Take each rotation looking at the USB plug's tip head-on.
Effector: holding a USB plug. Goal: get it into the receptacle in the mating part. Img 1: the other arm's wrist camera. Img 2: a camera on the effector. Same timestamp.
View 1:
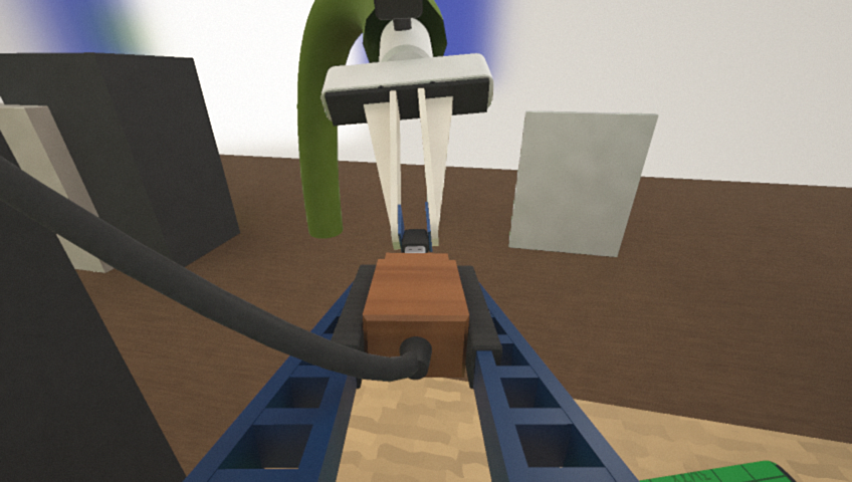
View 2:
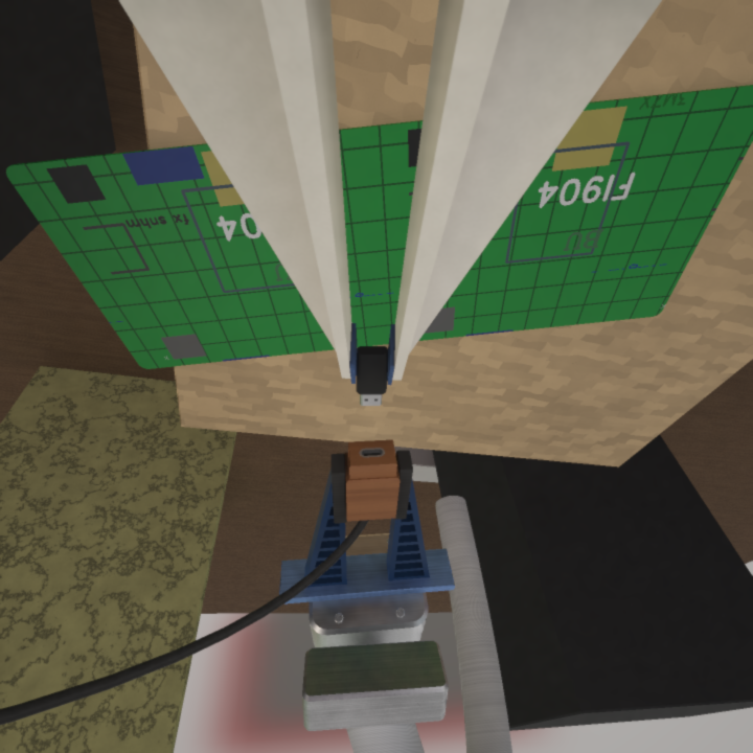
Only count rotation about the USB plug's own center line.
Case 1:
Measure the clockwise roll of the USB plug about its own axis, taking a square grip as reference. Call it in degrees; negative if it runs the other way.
3.9
